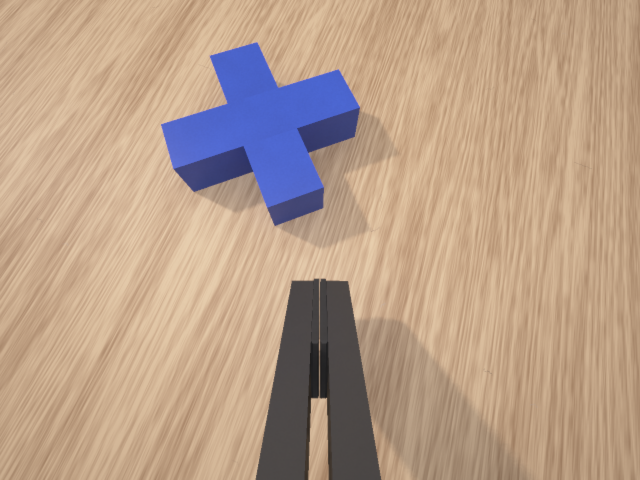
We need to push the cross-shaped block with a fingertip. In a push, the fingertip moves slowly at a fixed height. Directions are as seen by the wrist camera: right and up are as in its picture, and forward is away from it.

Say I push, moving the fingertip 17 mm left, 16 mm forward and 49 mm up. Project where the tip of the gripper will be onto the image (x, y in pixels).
[280, 176]

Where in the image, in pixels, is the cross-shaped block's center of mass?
[265, 131]

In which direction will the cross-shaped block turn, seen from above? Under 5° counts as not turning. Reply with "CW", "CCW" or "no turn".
no turn

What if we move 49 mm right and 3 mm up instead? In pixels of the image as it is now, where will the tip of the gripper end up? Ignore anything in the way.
[454, 293]

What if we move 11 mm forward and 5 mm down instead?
[319, 309]

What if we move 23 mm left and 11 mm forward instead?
[263, 296]
